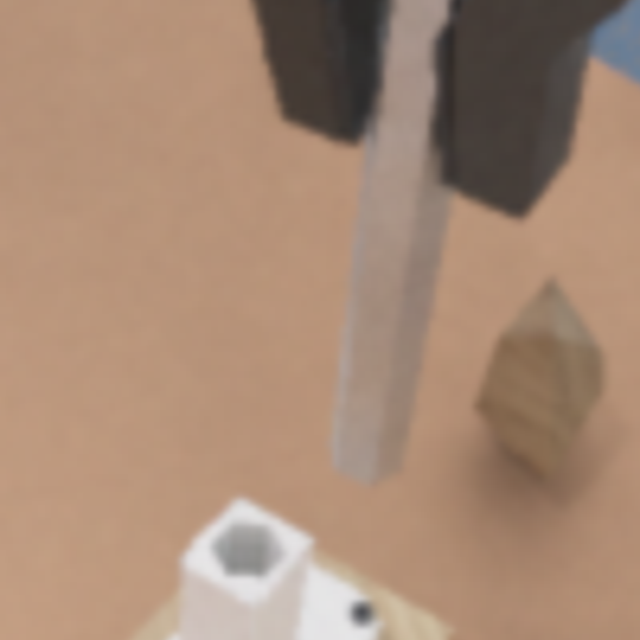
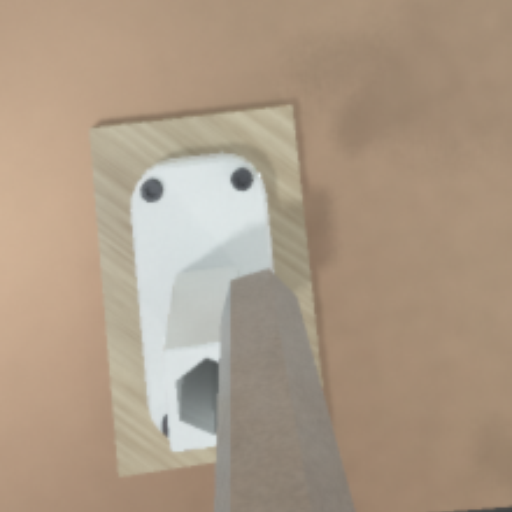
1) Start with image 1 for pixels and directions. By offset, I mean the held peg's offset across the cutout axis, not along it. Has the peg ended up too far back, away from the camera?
Yes
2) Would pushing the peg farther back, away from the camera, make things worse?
Yes
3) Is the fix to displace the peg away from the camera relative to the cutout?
No
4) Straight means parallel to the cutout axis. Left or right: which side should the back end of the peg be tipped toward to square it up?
Right
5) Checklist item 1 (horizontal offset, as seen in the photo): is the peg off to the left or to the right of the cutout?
Right
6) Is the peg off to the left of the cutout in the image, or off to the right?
It's off to the right.
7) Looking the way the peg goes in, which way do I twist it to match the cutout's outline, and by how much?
Counterclockwise, 19.7°
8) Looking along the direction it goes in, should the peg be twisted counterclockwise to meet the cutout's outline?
Yes.
